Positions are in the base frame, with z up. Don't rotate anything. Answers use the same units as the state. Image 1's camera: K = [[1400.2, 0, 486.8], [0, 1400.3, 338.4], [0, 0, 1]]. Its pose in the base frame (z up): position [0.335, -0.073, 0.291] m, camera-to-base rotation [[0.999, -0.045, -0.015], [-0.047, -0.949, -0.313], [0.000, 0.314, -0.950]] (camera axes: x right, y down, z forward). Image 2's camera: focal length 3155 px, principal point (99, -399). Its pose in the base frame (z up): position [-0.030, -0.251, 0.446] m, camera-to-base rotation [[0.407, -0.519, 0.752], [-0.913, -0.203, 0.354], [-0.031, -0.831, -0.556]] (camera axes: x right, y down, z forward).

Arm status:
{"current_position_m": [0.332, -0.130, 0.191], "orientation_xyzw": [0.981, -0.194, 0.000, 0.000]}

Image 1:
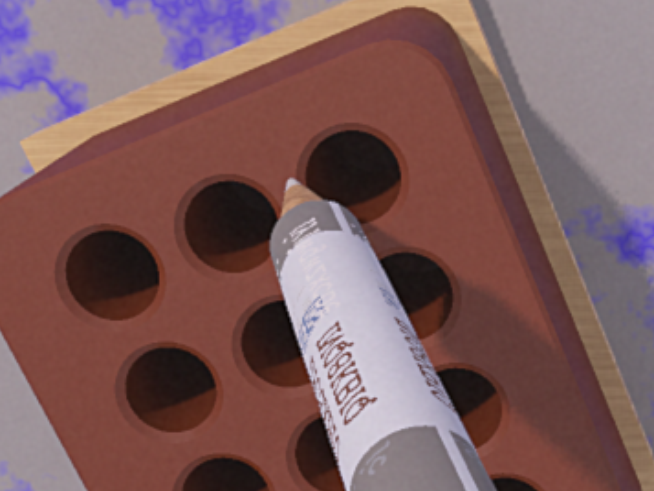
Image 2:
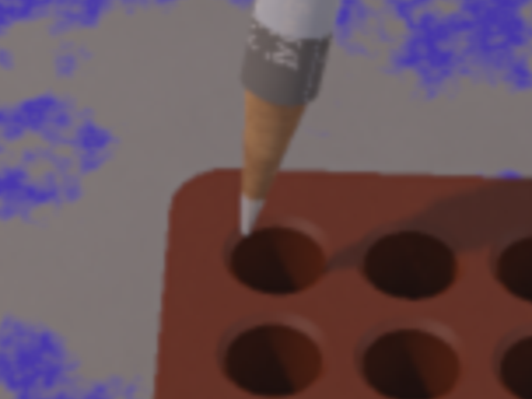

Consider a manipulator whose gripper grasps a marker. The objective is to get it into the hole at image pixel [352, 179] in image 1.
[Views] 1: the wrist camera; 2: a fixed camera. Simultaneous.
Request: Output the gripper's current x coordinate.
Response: 0.332 m
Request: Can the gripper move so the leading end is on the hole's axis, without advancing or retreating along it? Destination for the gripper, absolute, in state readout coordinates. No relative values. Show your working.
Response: Now at [0.332, -0.130, 0.191]
Move by [0.008, -0.002, 0.000]
x: 0.332 + 0.008 = 0.340
y: -0.130 - 0.002 = -0.132
z: 0.191 + 0.000 = 0.191
So: [0.340, -0.132, 0.191]
